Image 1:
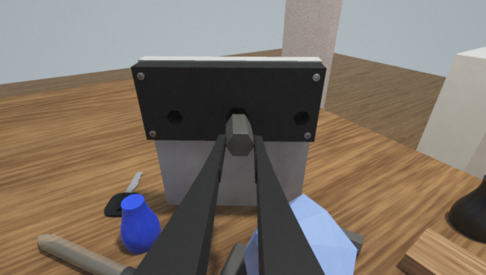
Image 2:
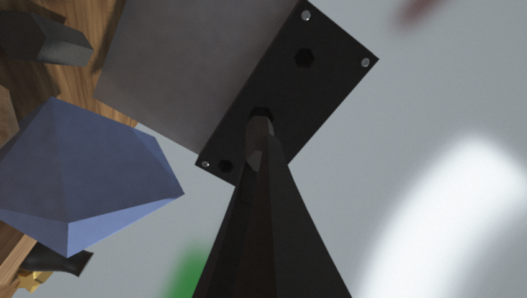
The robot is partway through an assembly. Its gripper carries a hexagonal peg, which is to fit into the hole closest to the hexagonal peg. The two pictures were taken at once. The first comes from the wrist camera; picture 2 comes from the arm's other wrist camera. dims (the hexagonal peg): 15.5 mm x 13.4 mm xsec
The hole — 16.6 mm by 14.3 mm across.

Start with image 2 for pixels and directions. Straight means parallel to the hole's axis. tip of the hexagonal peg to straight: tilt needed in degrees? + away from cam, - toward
+7°
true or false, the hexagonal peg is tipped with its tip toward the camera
true
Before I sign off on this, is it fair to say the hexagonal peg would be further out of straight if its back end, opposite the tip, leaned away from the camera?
Yes
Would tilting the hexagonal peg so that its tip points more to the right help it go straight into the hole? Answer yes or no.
yes
